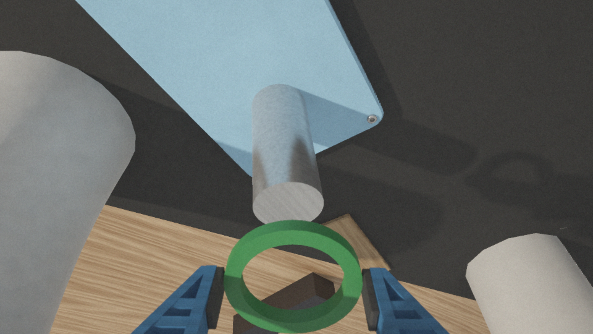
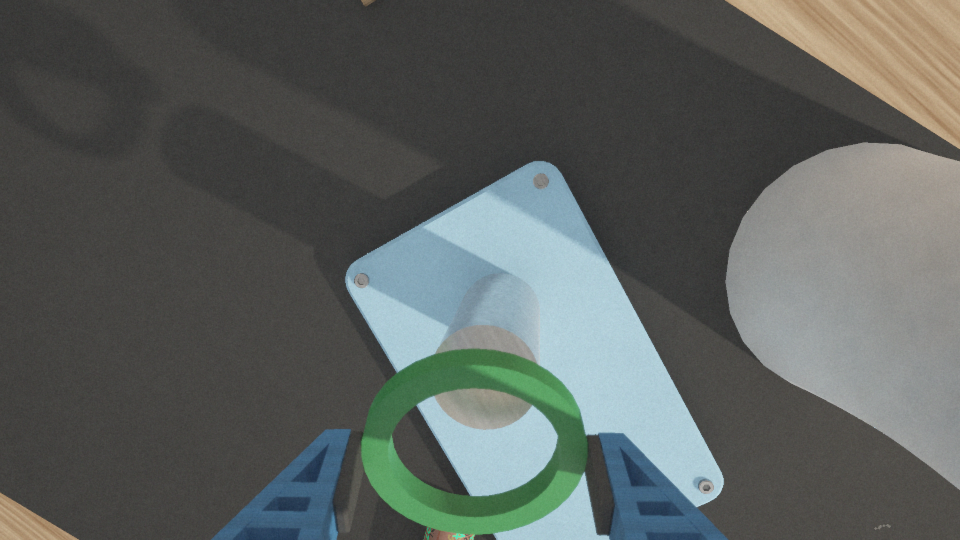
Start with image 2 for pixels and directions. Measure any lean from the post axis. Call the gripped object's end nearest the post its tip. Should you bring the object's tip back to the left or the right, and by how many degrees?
The right, 8.6°
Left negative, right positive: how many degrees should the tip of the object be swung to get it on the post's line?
8.6°
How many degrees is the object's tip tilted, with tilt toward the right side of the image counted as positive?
-8.6°
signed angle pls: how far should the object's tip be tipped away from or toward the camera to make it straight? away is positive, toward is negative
+15.4°
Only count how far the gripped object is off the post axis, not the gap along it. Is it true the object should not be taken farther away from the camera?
Yes
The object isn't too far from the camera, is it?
Yes, it is.
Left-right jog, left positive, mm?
0.7 mm
